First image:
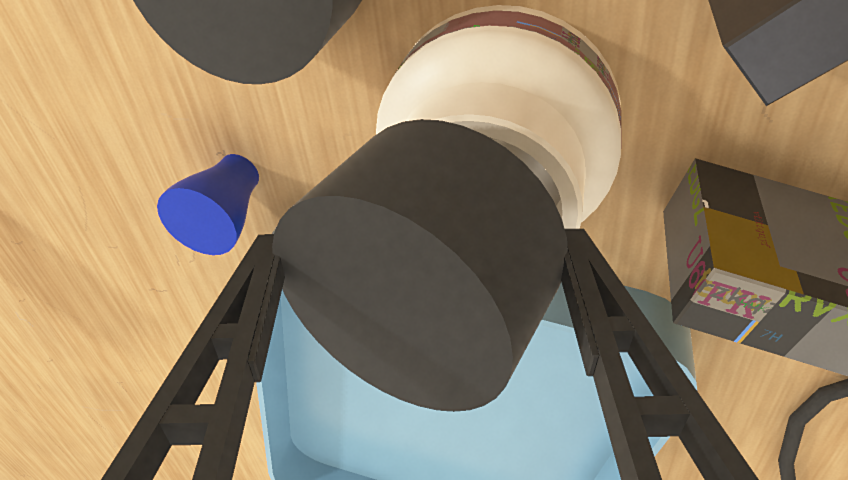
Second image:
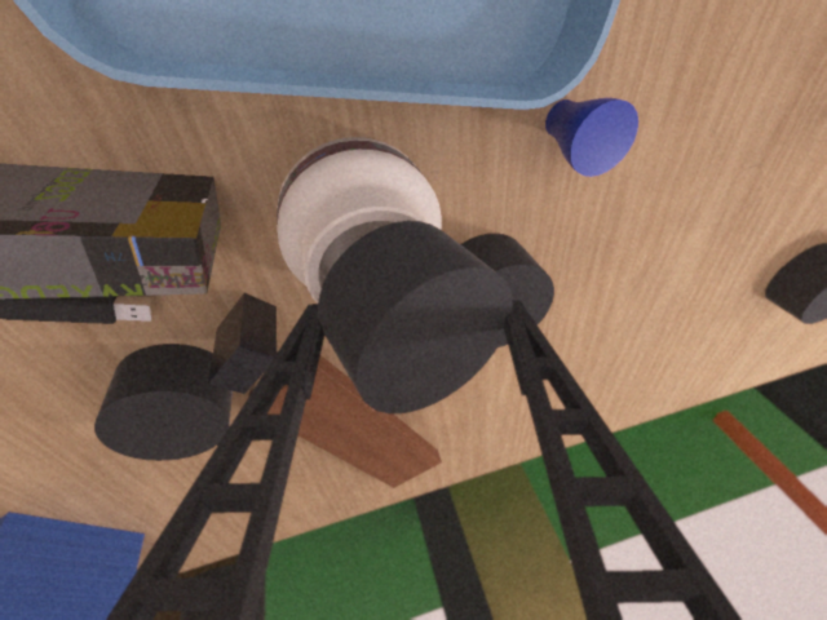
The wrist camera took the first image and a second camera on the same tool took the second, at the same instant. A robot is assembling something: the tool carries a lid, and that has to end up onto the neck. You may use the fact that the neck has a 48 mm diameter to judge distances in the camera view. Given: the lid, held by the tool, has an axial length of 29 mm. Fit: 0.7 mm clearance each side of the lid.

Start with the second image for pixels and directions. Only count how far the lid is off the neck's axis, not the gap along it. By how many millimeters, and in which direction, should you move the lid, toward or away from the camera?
2.8 mm toward the camera
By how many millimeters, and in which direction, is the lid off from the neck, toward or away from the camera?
2.8 mm away from the camera
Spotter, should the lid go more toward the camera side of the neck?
Yes
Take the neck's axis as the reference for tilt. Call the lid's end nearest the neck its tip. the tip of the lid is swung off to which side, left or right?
left
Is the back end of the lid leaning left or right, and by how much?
Right, 15°
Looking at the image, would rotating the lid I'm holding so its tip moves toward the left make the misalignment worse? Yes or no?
Yes
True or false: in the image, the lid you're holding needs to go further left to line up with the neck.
True
